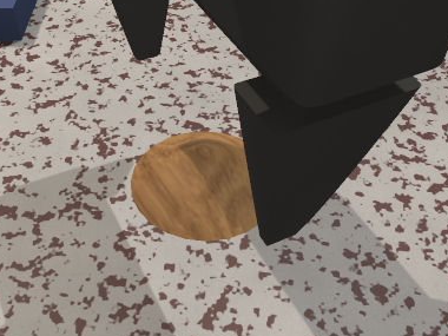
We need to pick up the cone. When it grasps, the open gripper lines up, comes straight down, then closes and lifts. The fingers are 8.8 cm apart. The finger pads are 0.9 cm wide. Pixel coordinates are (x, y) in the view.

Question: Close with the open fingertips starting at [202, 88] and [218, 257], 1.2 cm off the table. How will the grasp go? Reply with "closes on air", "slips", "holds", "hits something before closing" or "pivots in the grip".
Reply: slips
